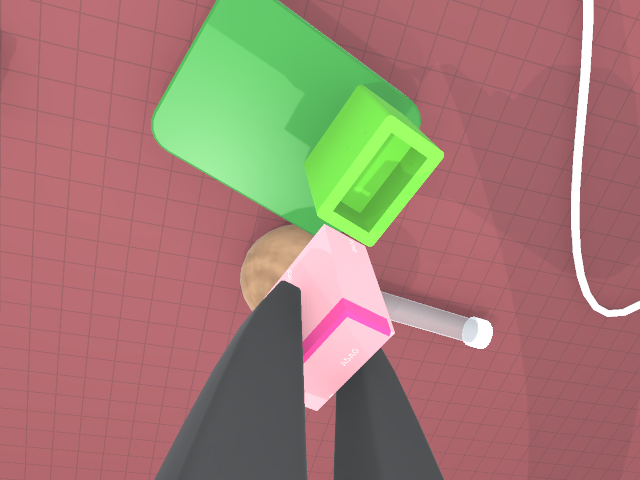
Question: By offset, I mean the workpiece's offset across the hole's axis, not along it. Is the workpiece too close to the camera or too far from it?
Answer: Too far
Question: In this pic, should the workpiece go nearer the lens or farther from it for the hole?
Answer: Nearer
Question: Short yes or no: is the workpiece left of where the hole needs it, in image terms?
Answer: Yes
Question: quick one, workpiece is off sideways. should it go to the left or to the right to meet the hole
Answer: to the right
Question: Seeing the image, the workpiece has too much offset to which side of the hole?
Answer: The left
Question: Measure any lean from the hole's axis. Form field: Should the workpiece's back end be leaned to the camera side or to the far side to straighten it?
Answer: The back end should be leaned 7.0° to the camera side.
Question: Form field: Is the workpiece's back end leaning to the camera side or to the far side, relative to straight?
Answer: The back end leans 7.0° to the far side.
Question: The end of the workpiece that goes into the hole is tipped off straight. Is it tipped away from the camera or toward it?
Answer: toward
